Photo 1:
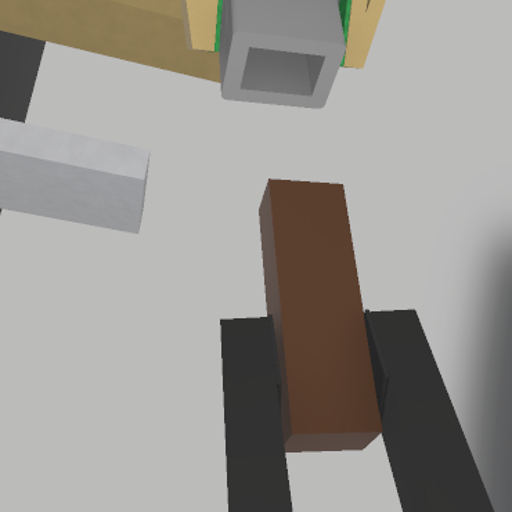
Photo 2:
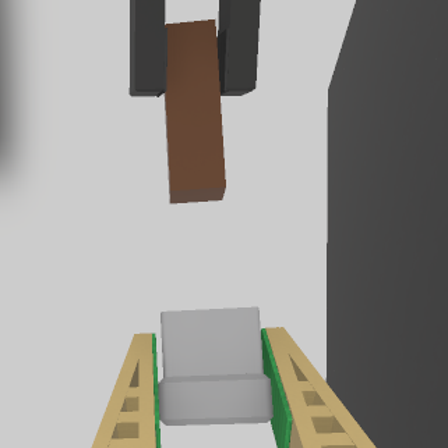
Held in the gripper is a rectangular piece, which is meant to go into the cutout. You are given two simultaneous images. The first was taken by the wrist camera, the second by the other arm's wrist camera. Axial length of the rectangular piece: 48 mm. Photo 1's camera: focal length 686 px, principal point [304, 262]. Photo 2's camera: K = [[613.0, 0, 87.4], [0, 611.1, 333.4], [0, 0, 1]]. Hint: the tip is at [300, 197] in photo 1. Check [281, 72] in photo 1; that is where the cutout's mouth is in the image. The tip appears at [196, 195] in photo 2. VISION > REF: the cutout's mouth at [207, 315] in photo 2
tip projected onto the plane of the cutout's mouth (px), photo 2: [203, 315]
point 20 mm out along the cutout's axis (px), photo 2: [202, 241]
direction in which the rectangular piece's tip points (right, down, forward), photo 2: [0.03, 0.99, -0.14]
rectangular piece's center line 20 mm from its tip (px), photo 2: [193, 125]
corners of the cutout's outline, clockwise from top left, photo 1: [249, 47], [325, 56], [311, 96], [239, 88]
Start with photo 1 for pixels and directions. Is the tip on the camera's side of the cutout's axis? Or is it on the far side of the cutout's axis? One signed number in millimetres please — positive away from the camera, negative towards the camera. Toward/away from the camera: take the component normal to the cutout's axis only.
0.3
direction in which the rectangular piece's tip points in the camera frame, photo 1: [-0.10, -0.86, 0.50]
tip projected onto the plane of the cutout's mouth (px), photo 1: [285, 73]
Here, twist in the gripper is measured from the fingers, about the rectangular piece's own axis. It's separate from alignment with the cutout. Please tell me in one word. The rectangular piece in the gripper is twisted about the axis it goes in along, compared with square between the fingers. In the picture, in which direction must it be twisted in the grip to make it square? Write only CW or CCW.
CCW
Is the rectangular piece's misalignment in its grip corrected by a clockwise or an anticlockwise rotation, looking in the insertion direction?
Anticlockwise
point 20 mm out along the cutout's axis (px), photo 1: [290, 144]
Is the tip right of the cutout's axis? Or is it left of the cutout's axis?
right
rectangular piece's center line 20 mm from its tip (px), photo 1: [311, 288]
